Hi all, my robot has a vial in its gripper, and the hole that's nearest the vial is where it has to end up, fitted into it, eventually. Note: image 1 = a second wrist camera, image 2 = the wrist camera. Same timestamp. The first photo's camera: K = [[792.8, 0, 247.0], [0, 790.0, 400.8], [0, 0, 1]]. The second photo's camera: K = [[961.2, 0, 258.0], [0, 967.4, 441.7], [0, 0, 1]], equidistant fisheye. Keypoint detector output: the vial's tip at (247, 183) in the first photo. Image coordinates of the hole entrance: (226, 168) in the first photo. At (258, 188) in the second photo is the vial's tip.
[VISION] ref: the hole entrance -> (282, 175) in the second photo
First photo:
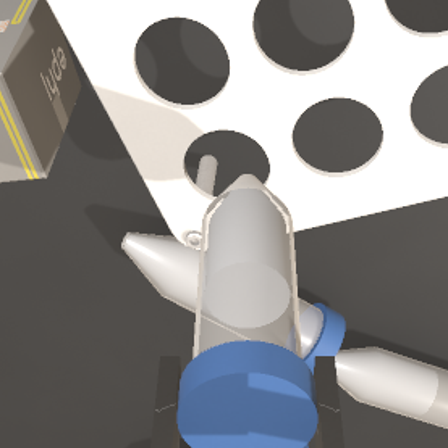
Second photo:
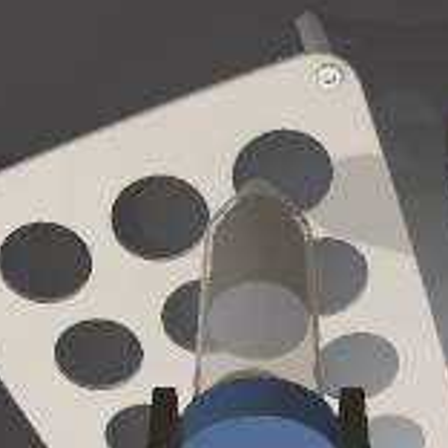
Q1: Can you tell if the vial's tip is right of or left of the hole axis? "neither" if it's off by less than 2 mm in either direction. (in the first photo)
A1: Right

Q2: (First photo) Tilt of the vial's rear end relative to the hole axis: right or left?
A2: Right

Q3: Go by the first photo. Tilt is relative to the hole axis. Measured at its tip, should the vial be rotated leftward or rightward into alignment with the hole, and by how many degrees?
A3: Rightward, 4°

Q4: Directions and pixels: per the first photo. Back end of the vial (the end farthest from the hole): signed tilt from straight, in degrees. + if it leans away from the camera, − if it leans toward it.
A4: -5°
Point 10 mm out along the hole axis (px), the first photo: (222, 194)
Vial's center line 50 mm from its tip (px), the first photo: (247, 325)
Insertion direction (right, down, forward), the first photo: [0.07, -0.78, 0.62]
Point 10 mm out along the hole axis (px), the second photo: (287, 198)
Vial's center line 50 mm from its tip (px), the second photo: (258, 357)
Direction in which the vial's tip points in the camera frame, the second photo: [0.00, -0.73, 0.68]
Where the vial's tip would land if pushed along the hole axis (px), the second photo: (256, 176)
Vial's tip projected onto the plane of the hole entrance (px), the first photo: (249, 169)
